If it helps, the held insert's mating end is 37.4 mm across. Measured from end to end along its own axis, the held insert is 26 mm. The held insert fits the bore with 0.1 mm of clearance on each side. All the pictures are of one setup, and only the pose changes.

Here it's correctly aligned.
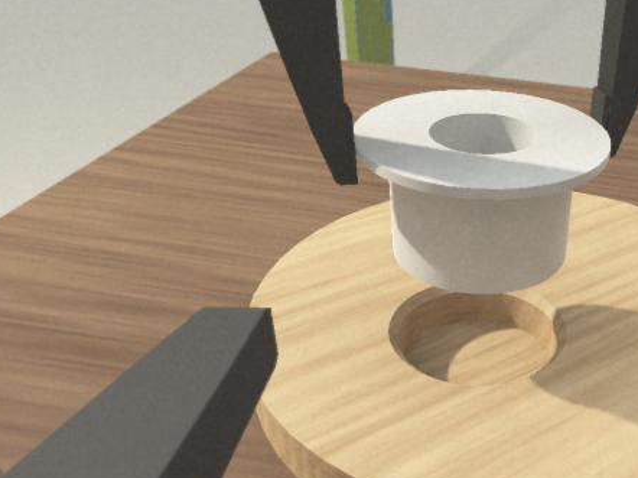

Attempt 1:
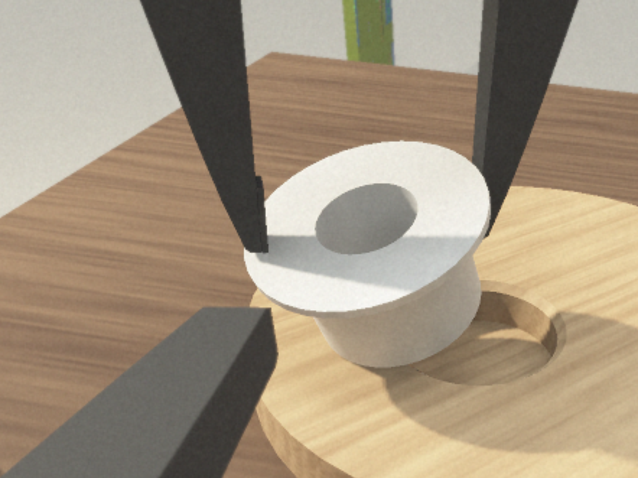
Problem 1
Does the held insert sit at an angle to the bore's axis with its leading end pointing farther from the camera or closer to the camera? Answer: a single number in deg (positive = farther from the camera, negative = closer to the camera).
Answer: +13
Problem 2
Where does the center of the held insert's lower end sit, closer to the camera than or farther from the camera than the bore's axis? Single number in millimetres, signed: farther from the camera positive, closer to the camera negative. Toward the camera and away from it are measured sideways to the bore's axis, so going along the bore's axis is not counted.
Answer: +2.0
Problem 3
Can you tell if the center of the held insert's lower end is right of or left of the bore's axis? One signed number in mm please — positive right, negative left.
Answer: -17.7
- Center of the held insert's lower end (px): [400, 301]
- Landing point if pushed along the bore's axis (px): [402, 323]

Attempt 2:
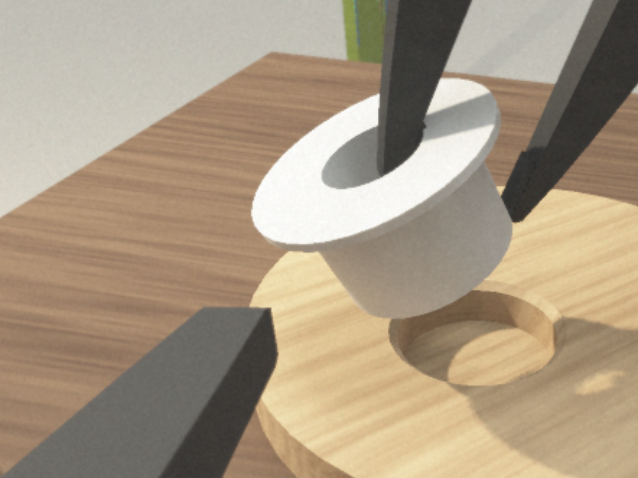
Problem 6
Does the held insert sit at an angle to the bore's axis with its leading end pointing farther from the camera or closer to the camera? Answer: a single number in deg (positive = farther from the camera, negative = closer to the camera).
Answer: +7
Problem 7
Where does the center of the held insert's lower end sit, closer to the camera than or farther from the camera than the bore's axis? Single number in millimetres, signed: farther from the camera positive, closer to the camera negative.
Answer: -3.7
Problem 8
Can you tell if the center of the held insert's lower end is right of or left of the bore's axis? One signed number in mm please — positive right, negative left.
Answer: -10.7
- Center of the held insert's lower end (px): [430, 253]
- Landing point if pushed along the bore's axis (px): [431, 337]

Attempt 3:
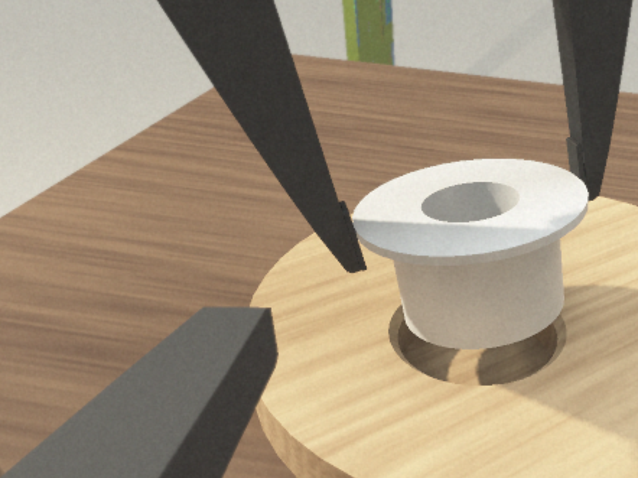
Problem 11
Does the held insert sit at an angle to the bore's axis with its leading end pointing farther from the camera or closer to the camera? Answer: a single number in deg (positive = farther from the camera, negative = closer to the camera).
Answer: -3
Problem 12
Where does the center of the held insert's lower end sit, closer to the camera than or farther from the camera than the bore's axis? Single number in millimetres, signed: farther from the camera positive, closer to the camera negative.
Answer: +2.6
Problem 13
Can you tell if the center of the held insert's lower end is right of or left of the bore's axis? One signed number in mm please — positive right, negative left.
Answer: +1.2
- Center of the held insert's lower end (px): [484, 303]
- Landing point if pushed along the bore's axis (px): [483, 321]

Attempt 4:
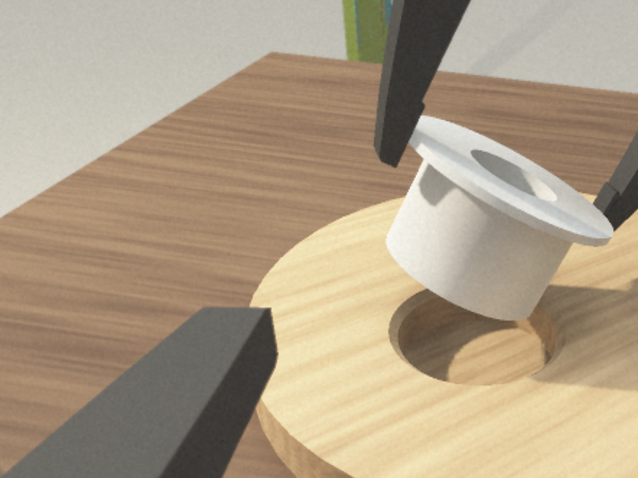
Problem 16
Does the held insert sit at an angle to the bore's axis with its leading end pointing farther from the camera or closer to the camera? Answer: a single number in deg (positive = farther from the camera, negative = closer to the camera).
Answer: -10
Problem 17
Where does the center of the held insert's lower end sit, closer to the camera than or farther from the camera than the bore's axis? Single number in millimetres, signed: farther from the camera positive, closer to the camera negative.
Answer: +5.2
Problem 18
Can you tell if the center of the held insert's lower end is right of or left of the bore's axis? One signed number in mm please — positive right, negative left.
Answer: -4.1
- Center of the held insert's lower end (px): [461, 272]
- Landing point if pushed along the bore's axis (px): [461, 314]

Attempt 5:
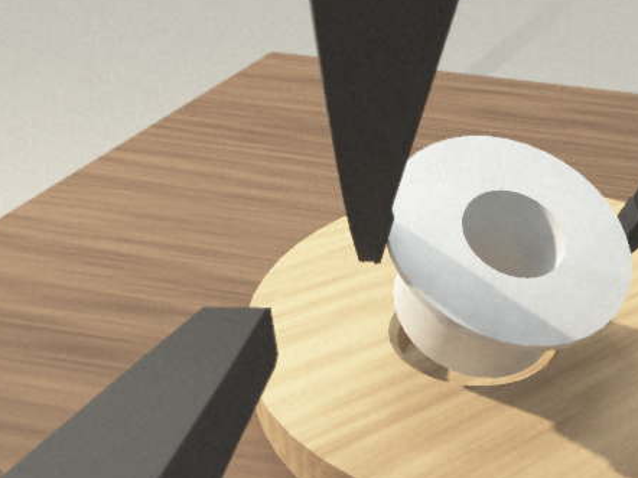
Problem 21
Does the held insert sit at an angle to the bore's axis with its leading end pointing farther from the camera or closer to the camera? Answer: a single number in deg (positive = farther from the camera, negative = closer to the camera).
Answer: +22
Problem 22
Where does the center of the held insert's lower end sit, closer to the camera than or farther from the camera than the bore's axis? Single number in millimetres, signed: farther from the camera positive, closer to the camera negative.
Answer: -4.1
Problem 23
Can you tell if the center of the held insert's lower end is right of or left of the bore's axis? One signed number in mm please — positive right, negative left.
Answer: -0.4
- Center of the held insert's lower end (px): [477, 302]
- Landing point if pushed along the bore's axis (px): [476, 338]
